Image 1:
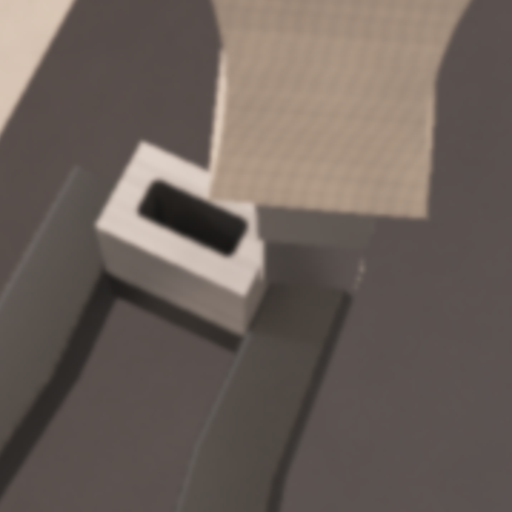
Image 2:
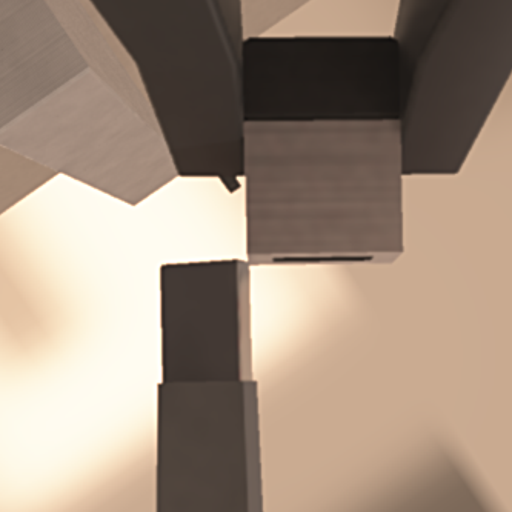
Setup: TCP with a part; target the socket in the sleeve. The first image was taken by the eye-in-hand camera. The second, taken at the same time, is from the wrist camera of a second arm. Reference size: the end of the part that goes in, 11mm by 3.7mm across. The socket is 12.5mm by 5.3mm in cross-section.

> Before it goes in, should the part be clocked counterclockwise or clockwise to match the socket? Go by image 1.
clockwise
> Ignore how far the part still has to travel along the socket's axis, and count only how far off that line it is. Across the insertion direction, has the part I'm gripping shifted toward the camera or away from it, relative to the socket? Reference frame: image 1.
It has shifted toward the camera.
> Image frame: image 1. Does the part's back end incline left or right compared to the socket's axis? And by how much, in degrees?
0°
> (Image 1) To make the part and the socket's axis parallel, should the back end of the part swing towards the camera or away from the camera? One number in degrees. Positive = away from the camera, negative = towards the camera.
0
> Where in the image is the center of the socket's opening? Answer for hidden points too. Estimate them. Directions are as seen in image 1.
(192, 217)
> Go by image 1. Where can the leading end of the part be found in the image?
(310, 271)
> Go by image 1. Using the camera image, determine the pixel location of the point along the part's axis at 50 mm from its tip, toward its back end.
(327, 81)
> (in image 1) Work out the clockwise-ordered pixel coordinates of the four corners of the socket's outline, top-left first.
(154, 175), (252, 221), (231, 260), (132, 214)
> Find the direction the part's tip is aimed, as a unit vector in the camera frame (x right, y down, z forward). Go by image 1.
[-0.02, 0.29, 0.96]
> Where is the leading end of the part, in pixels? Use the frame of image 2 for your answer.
(204, 262)
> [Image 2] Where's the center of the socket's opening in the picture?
(322, 259)
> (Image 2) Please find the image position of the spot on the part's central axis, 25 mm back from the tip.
(208, 464)
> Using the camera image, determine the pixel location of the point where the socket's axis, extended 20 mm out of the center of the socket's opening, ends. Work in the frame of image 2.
(326, 419)
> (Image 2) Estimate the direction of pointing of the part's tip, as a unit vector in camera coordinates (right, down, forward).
[-0.02, -1.00, 0.02]
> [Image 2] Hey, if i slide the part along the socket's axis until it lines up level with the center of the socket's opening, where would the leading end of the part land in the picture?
(204, 261)
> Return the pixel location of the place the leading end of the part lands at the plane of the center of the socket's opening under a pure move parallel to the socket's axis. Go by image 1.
(310, 271)
